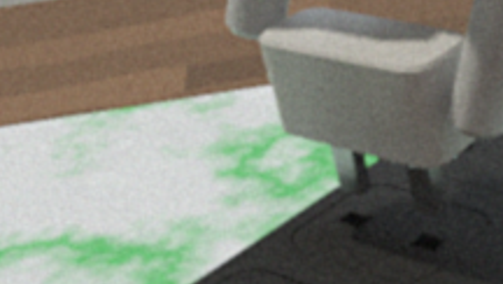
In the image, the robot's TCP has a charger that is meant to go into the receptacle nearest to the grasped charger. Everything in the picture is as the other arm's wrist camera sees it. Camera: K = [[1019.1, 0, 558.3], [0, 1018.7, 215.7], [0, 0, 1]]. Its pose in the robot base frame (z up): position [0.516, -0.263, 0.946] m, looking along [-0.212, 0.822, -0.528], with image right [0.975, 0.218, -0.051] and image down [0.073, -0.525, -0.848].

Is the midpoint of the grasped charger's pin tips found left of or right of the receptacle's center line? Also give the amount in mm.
right, 1.6 mm
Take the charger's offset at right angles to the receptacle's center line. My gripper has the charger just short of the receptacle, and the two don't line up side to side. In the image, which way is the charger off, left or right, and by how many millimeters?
Right, 1.6 mm
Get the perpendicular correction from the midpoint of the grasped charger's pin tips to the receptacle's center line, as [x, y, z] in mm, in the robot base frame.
[-1.1, -1.4, 0.0]
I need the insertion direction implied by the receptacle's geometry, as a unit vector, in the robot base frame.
[0.00, 0.00, -1.00]
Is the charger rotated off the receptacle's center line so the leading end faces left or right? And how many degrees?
right, 1.8°
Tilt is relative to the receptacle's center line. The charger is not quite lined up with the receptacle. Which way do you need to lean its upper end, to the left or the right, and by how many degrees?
To the right, 1.8°
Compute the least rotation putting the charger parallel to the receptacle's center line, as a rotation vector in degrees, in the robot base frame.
[-2, 1, 0]
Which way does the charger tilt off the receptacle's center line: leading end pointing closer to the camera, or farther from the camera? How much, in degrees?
farther, 1.5°
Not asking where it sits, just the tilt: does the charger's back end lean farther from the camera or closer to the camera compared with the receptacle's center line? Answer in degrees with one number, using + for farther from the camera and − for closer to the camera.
-1.5
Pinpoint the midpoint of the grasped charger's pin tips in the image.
(392, 200)
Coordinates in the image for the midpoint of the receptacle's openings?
(390, 229)
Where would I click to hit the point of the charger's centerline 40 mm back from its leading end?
(361, 42)
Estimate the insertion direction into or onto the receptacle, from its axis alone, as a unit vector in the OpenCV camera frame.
[0.05, 0.85, 0.53]
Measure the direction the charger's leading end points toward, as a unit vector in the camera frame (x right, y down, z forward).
[0.07, 0.83, 0.55]
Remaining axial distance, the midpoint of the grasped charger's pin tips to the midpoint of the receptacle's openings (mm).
7.2 mm
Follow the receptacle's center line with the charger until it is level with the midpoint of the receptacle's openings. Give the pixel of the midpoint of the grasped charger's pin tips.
(397, 226)
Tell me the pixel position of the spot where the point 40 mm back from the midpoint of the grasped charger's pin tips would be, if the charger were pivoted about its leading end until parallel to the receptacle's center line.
(367, 39)
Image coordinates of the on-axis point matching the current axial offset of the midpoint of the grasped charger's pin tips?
(386, 203)
